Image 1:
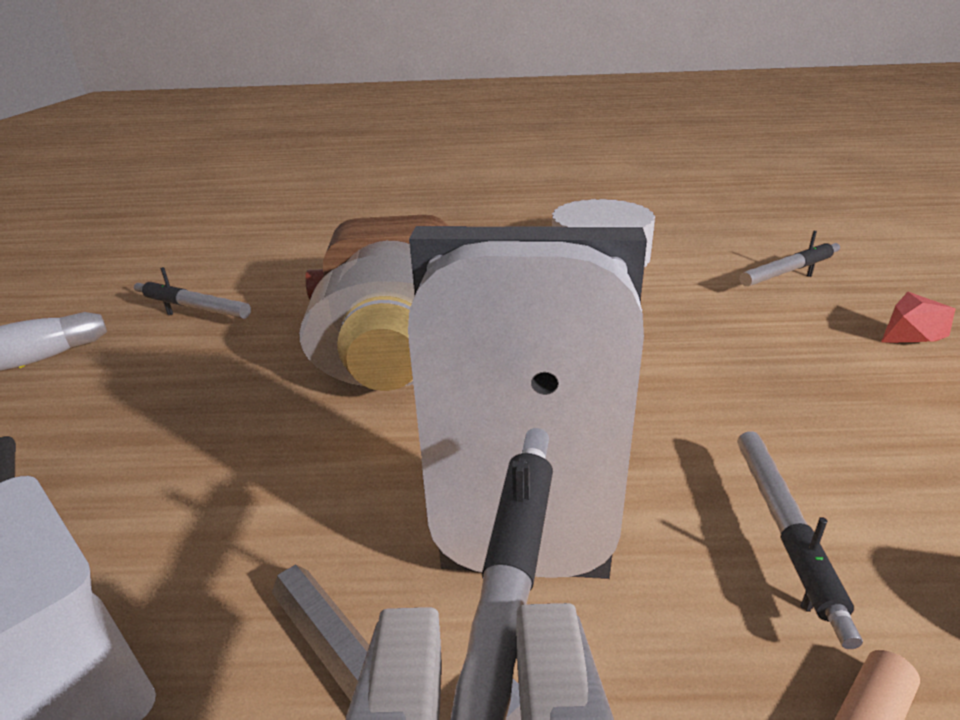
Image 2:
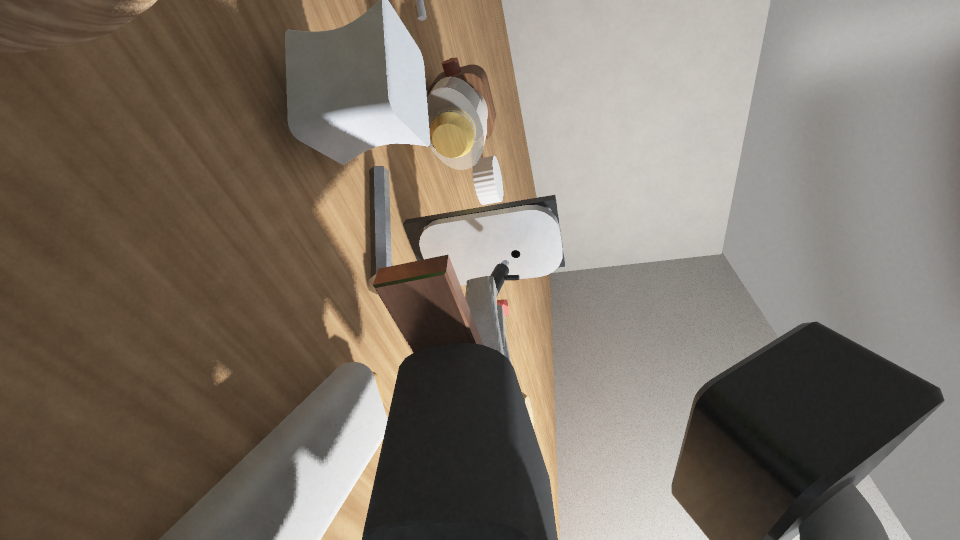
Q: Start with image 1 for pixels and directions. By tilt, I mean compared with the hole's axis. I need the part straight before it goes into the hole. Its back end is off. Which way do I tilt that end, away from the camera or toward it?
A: Toward the camera.

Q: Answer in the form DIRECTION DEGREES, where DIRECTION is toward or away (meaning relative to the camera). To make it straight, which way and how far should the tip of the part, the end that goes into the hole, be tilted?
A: away 7

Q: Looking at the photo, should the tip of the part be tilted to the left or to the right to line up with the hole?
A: To the left.

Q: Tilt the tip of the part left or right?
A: Left

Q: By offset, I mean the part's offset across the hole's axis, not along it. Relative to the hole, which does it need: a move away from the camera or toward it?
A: toward

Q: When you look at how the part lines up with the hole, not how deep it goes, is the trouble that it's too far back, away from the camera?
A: Yes

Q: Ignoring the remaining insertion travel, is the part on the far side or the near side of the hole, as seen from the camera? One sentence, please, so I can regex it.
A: It is on the far side.

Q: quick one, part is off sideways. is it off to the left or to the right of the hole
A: to the left

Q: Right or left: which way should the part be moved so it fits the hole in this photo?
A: right

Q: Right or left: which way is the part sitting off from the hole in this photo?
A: left
